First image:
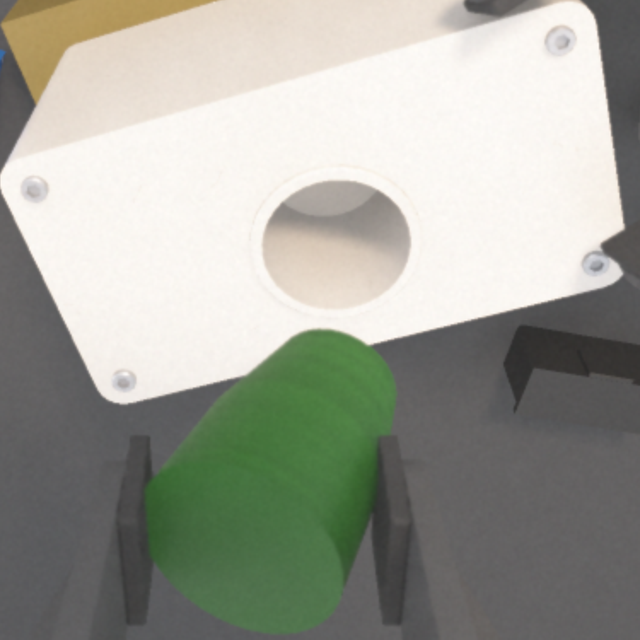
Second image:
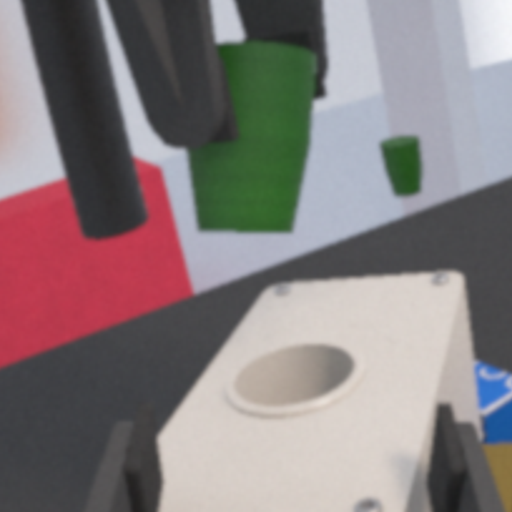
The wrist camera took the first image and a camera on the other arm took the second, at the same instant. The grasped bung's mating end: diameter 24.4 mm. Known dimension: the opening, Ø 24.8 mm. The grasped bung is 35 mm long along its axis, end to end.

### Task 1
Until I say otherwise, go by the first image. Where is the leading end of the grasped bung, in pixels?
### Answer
(334, 383)
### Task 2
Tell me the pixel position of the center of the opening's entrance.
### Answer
(336, 247)
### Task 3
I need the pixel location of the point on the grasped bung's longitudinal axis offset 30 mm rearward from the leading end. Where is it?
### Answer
(252, 524)
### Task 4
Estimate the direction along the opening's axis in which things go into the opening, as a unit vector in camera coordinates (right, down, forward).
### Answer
[0.00, -0.51, 0.86]
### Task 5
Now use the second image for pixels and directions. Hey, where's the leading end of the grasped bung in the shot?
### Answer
(245, 232)
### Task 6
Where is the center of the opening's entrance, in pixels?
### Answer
(293, 373)
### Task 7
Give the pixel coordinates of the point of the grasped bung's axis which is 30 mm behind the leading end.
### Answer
(249, 78)
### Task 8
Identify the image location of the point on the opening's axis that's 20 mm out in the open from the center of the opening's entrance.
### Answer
(273, 282)
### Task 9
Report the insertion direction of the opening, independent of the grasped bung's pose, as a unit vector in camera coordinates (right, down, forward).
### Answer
[0.19, 0.92, 0.35]
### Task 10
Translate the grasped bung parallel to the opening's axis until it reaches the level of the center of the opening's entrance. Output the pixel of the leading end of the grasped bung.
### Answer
(276, 365)
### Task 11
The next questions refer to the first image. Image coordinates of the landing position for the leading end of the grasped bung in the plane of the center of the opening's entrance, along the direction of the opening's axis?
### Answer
(323, 276)
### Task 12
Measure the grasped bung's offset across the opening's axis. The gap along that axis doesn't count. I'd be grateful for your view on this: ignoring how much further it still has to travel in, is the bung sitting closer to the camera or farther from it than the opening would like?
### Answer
farther
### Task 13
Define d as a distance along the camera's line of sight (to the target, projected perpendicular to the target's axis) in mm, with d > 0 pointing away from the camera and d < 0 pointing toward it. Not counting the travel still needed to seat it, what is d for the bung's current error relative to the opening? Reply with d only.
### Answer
5.4
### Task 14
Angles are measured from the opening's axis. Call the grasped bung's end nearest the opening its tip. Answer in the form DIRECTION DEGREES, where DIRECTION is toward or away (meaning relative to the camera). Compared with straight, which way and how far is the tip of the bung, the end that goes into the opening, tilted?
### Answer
away 3
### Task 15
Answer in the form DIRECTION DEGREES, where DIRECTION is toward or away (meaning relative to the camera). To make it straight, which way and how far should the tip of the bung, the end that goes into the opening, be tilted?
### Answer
toward 3
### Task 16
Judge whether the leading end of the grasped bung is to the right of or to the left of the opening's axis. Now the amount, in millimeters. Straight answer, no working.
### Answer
Left, 2.6 mm
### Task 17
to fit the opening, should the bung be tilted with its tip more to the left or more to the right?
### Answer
left
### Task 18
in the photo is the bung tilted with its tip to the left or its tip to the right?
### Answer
right
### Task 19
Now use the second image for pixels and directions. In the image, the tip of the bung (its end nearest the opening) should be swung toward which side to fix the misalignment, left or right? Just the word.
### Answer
right
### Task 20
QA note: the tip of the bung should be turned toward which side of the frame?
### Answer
Right
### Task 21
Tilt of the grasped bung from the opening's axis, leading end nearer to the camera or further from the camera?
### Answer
Nearer
